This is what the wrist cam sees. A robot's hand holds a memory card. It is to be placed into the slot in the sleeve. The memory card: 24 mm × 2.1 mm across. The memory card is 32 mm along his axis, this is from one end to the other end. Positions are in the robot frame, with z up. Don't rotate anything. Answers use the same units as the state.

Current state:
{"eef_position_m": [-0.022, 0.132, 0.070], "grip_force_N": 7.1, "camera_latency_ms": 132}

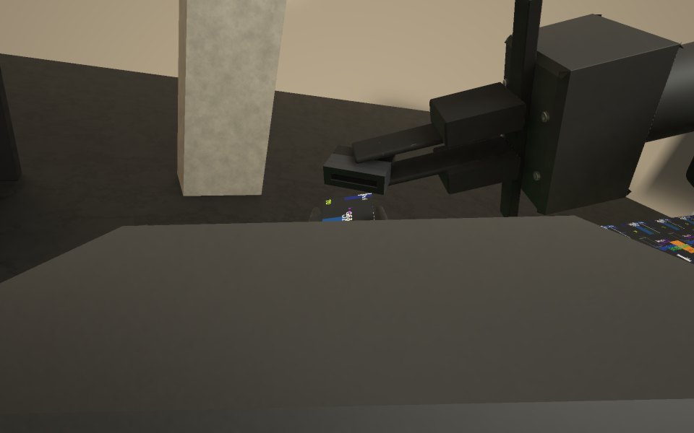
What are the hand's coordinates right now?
[-0.022, 0.132, 0.070]
